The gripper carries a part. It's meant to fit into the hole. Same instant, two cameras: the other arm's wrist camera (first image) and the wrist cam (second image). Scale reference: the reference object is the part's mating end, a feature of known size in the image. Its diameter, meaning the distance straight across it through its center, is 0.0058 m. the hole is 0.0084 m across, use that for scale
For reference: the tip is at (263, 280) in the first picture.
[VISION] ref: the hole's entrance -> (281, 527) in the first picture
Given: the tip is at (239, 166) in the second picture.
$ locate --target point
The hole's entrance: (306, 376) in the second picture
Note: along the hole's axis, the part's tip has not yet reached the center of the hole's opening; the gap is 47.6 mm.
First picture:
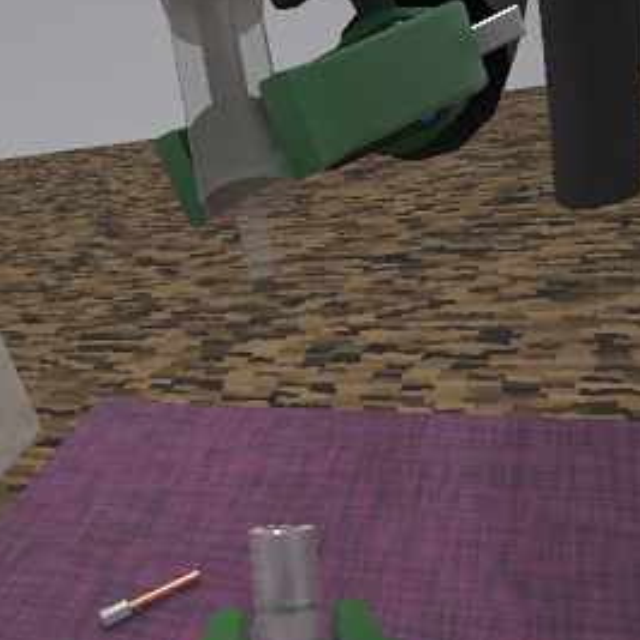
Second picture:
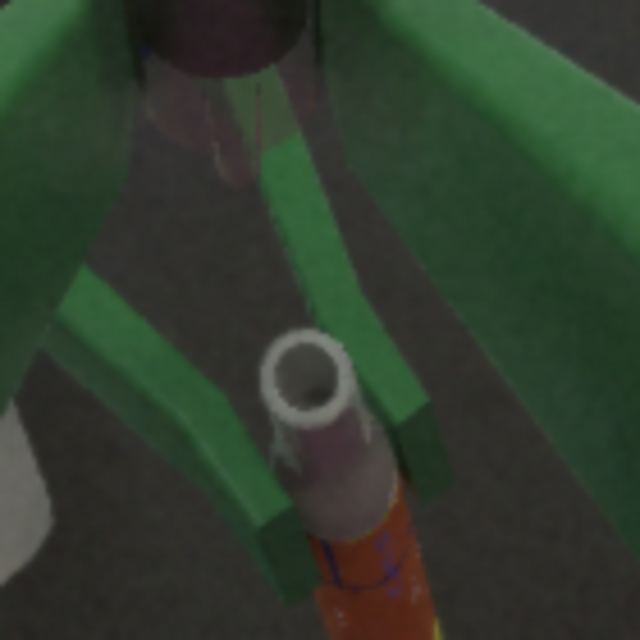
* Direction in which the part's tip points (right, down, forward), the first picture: [0.17, 0.98, -0.15]
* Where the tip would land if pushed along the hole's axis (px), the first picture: (285, 527)
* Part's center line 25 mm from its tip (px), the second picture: (222, 20)
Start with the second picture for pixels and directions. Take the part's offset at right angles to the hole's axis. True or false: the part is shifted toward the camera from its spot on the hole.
True
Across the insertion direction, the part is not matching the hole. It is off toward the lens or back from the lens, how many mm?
Toward the lens, 1.1 mm.
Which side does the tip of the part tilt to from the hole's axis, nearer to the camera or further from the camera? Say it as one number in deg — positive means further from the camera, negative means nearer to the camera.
2
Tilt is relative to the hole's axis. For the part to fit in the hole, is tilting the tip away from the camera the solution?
No
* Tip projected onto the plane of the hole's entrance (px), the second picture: (306, 385)
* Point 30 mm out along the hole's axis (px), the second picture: (266, 246)
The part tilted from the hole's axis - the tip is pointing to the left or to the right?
Left
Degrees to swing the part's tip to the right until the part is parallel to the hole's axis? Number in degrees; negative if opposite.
6
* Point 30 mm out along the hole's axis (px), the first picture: (268, 369)
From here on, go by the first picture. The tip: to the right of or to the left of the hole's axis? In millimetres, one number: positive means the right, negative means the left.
0.6
